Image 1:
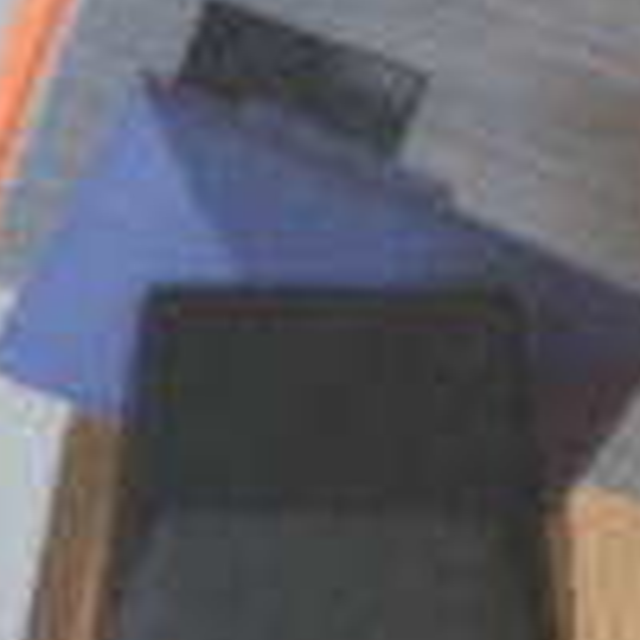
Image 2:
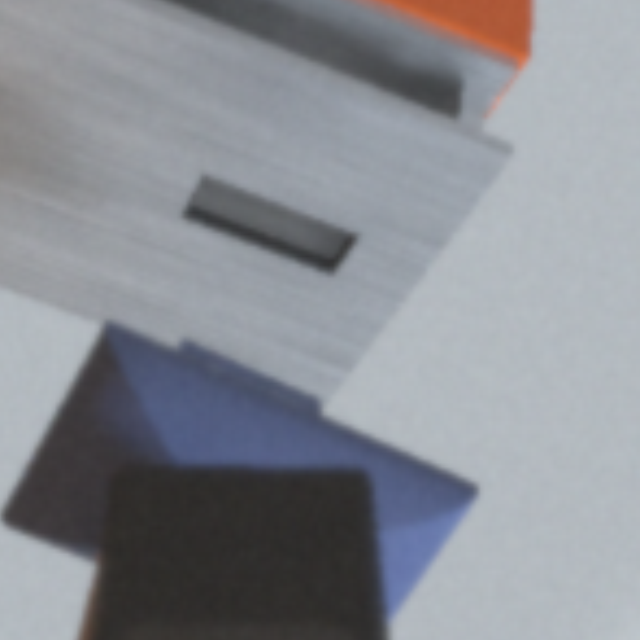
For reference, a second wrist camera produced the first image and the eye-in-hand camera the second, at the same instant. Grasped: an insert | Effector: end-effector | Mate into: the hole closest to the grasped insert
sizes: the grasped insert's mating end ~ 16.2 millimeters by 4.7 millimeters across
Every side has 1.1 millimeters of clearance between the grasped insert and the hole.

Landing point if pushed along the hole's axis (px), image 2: (275, 216)
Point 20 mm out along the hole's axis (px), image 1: (338, 129)
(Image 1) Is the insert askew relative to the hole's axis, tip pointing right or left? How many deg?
Right, 8.2°
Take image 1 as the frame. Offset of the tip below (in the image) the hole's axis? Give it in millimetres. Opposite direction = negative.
+1.7
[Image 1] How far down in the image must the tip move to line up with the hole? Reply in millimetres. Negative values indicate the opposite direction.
-1.7
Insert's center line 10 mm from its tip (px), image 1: (336, 245)
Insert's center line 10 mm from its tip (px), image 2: (240, 439)
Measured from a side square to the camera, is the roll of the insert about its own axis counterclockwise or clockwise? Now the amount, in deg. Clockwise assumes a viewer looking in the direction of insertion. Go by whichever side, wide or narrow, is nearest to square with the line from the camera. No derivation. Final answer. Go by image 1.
Clockwise, 26.7°
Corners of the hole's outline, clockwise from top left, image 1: (211, 1), (422, 79), (391, 159), (180, 83)
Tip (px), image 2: (241, 384)
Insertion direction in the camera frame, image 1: [-0.16, -0.09, 0.98]
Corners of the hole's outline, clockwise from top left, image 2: (206, 178), (354, 236), (330, 272), (185, 216)
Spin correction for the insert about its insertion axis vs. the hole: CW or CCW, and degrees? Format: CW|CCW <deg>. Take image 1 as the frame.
CCW 4.4
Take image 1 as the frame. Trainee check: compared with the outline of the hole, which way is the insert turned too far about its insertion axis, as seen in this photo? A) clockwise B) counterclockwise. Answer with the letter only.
A
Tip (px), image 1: (337, 165)
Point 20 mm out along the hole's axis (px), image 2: (241, 362)
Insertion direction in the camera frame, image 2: [0.14, -0.70, 0.70]
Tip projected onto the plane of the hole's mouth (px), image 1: (294, 102)
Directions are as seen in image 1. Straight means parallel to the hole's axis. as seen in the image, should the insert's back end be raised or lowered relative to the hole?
it should be raised.
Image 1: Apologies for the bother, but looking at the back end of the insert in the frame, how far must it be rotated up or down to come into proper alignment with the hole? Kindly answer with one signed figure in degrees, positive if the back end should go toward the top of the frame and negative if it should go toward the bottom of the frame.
+20.1°
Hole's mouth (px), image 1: (302, 81)
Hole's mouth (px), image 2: (269, 226)
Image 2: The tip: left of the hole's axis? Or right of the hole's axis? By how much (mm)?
Right, 0.4 mm
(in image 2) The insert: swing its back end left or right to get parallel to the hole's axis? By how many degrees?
Left, 5.5°
